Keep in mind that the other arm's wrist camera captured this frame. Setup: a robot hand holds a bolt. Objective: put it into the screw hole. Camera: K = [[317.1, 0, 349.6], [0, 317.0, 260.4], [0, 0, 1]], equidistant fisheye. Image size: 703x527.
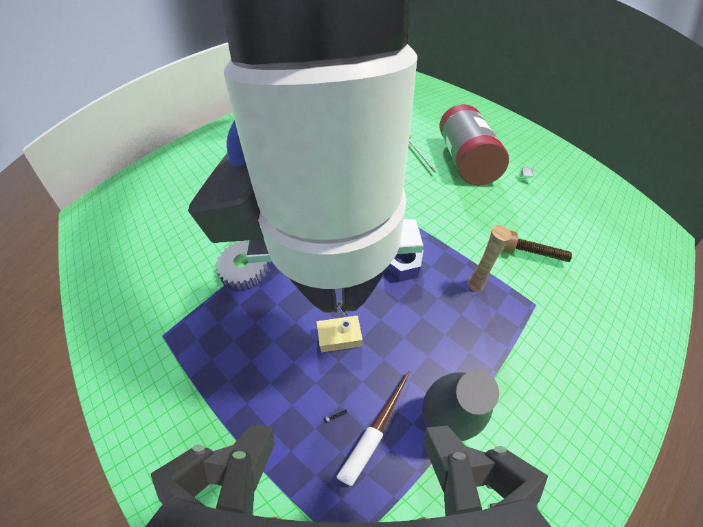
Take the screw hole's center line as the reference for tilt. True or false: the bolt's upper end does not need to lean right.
false
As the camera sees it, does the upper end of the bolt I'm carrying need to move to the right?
Yes
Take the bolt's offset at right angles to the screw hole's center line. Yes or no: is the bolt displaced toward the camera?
No
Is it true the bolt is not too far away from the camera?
No
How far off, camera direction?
2.3 mm too far from the camera.
